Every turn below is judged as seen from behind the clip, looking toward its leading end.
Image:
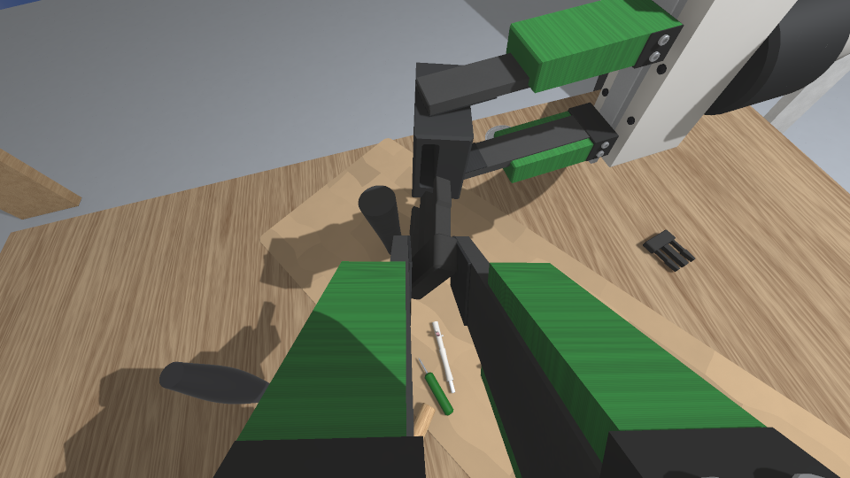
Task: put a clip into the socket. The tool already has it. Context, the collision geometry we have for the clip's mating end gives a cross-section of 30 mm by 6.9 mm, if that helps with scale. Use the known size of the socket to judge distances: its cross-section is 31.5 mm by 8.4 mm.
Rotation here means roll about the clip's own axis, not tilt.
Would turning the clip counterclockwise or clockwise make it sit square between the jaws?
Counterclockwise

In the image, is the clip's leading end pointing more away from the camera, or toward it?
Away
